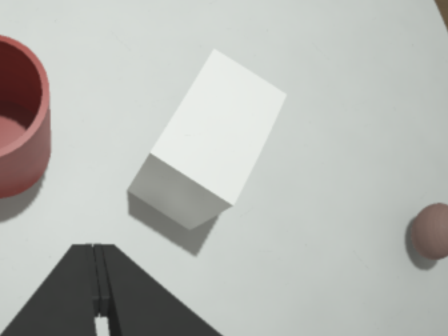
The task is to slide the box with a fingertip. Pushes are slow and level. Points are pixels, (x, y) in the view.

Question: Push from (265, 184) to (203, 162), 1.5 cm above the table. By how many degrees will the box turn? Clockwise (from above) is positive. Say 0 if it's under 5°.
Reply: 0
